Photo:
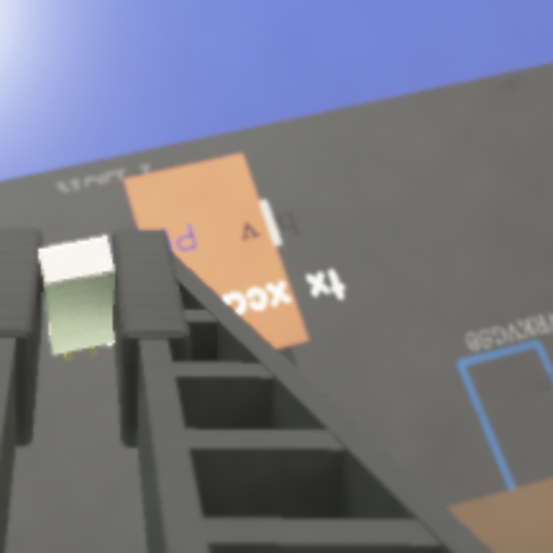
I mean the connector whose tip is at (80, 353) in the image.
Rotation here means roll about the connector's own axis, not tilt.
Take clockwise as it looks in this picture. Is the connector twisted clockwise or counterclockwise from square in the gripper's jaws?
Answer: counterclockwise

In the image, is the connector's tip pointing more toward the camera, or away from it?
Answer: away
